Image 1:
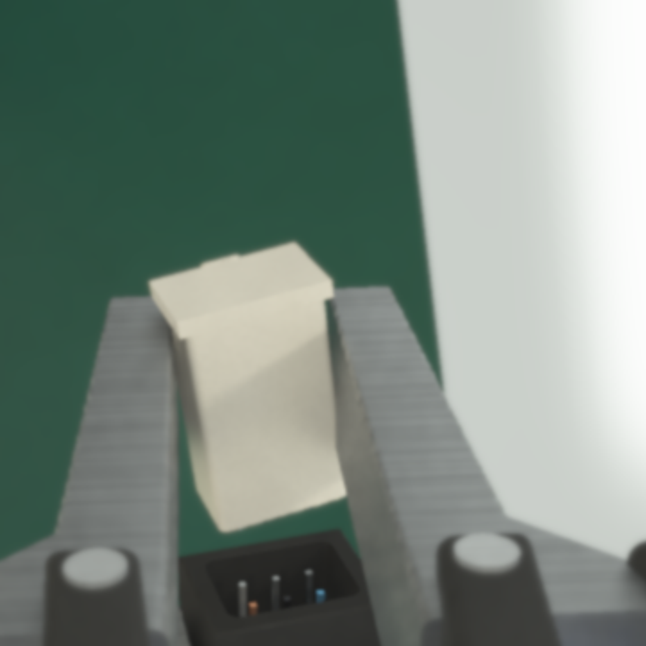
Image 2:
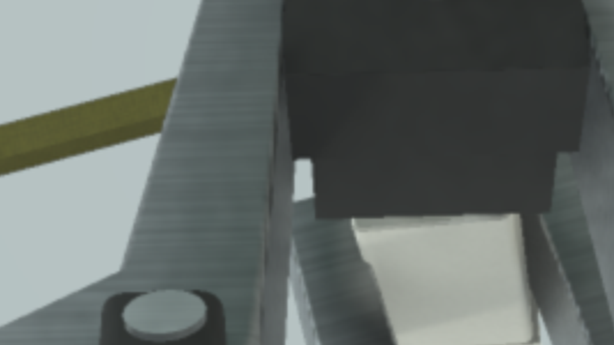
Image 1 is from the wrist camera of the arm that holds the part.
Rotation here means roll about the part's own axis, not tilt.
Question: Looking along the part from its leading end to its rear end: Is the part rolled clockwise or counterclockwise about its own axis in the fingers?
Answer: Clockwise
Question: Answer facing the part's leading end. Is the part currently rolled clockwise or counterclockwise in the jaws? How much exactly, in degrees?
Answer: Clockwise, 16 degrees
